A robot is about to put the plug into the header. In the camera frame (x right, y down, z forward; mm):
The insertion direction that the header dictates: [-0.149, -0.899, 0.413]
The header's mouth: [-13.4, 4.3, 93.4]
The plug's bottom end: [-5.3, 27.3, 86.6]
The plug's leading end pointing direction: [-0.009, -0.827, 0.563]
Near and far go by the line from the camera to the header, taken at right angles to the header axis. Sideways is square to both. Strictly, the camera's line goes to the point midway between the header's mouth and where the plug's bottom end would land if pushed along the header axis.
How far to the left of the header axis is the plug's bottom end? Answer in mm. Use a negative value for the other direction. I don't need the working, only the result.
-4.7
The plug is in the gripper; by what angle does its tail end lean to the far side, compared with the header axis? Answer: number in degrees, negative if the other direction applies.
-9
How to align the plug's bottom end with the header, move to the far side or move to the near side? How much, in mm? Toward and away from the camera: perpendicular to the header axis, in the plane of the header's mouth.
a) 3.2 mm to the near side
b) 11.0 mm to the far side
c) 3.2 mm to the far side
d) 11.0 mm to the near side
a
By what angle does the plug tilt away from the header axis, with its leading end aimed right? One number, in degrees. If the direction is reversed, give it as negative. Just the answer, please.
9
